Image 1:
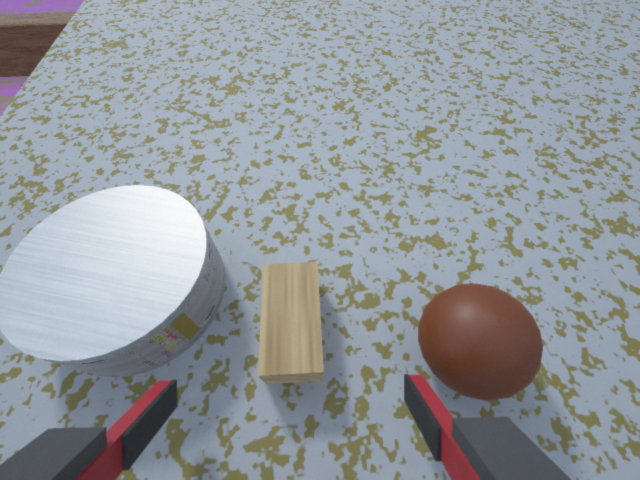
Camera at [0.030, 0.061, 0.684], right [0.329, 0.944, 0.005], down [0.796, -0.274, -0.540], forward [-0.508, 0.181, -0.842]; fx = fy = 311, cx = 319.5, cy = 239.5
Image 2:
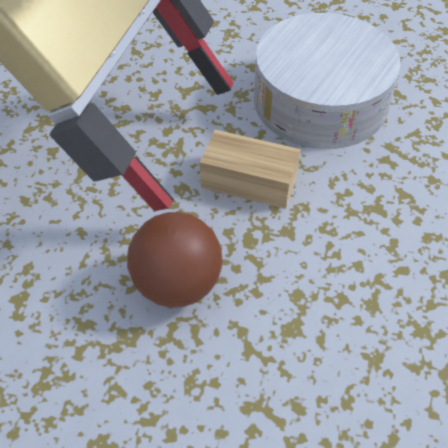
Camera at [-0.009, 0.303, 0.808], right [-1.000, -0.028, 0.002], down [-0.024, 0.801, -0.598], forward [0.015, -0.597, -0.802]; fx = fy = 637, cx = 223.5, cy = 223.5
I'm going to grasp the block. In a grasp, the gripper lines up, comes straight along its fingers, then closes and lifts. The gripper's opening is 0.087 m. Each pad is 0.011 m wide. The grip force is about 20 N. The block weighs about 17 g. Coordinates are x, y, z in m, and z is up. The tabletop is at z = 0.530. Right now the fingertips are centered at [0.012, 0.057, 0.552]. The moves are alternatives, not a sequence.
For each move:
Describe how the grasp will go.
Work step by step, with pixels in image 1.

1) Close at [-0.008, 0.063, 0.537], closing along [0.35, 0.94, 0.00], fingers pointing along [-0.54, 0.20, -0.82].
Open fingertips: [200, 341] and [388, 346]
Their height above the table: 0.007 m
Way in: a finger hits the can at [177, 336].
Answer: A finger hits the can on the way in.

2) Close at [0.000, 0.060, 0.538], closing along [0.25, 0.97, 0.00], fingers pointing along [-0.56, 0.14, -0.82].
Open fingertips: [192, 372] and [389, 355]
Their height above the table: 0.008 m
Way in: clear.
The fingers overlap it by 0.015 m from their tips.
Width at the pads: 0.025 m
Once gripped, the pads press on it head-on.
Weight: about 17 g
Center of mass: [292, 320]
The pads can hold that.
Answer: It's held firmly, and lifts cleanly.

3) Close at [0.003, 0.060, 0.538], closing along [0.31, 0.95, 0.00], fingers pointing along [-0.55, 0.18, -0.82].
Open fingertips: [193, 373] and [393, 368]
Their height above the table: 0.008 m
Way in: clear.
The fingers overlap it by 0.013 m from their tips.
Width at the pads: 0.025 m
Once gripped, the pads press on it head-on.
Weight: about 17 g
Center of mass: [292, 320]
The pads can hold that.
Answer: It's held firmly, and lifts cleanly.
